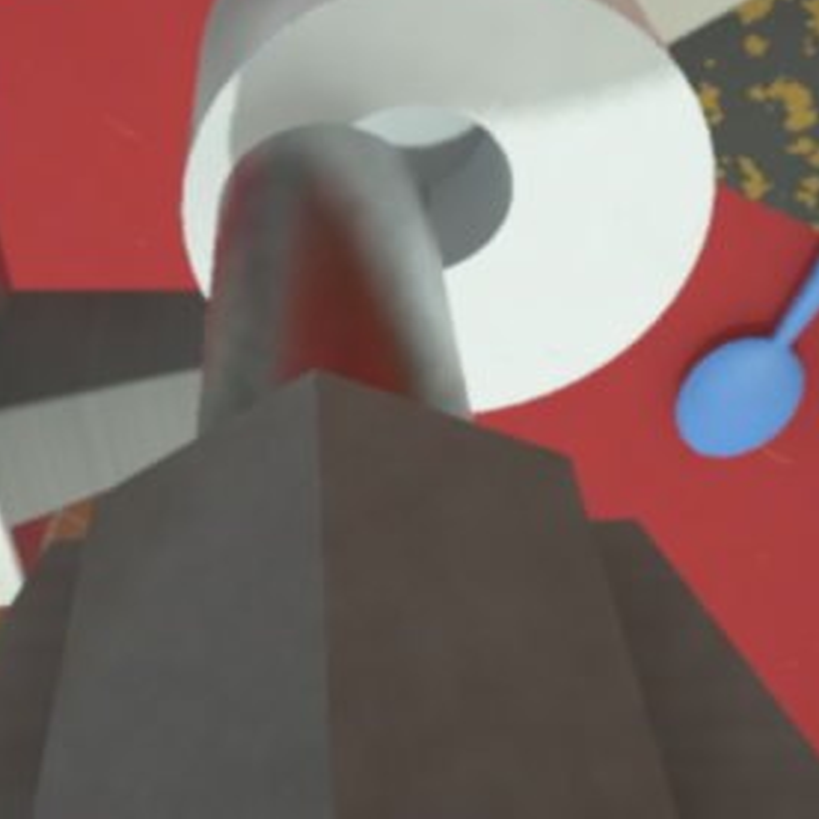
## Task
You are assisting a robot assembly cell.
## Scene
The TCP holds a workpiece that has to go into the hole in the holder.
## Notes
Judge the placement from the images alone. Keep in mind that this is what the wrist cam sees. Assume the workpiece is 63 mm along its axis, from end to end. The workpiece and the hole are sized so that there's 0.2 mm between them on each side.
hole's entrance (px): [412, 193]
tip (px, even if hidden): [322, 207]
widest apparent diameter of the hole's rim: 203 px
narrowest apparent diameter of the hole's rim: 168 px
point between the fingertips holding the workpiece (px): [343, 572]
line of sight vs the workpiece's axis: 32°
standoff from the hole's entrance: 5 mm
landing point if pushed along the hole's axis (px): [320, 172]

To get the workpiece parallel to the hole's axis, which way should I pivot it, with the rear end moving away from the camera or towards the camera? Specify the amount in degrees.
2° away

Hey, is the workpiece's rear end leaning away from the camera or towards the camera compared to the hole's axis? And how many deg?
2° towards

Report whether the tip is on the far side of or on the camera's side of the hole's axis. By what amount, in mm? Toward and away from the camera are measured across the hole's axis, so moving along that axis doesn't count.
3 mm to the camera's side

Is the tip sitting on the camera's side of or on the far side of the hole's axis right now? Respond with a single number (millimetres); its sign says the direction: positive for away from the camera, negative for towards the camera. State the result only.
-3
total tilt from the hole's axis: 2°
